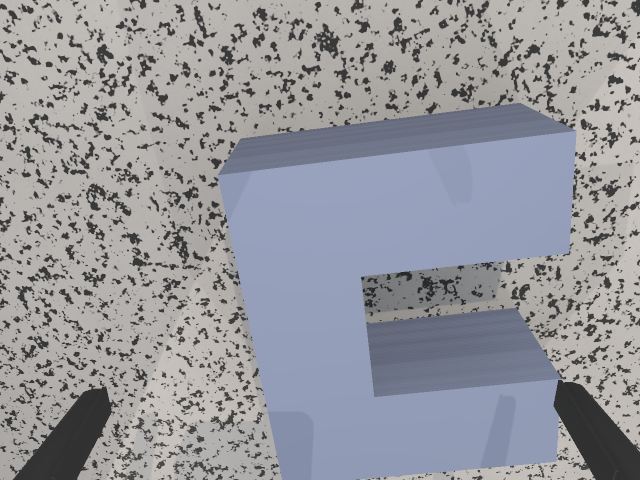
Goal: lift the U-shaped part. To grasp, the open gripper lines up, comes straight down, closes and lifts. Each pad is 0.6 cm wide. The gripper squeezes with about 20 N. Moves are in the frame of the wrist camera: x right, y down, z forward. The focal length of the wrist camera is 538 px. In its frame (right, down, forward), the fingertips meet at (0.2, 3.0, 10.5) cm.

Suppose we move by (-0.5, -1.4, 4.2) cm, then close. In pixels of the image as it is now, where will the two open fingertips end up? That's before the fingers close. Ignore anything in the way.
(150, 301) and (468, 296)

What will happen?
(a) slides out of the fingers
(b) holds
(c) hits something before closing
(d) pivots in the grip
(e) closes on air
b
